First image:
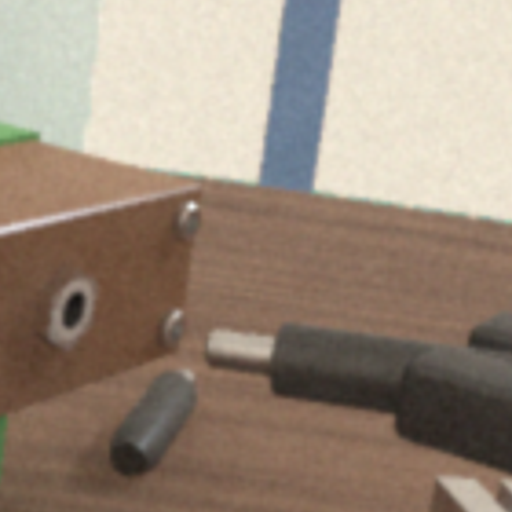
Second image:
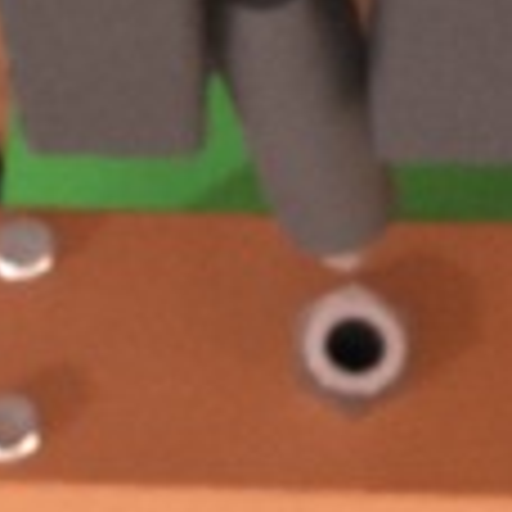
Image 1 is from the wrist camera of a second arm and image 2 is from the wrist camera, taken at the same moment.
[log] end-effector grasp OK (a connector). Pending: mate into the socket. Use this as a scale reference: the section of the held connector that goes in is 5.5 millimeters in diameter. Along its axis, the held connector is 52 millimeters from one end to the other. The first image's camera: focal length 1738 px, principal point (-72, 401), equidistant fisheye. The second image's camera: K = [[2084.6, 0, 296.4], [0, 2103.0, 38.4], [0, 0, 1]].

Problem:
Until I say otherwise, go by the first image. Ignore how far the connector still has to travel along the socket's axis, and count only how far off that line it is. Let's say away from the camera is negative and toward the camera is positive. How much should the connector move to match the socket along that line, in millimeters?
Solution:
+2.0 mm
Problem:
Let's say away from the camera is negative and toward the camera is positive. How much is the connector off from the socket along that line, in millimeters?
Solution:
-2.0 mm
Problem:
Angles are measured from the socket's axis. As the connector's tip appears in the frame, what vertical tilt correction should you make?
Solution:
Tip tilted up
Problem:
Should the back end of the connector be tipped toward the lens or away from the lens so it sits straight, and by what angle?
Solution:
Toward the lens, 7°
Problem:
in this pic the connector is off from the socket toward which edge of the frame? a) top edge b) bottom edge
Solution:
a
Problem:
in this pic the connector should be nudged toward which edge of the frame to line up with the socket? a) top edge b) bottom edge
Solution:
b
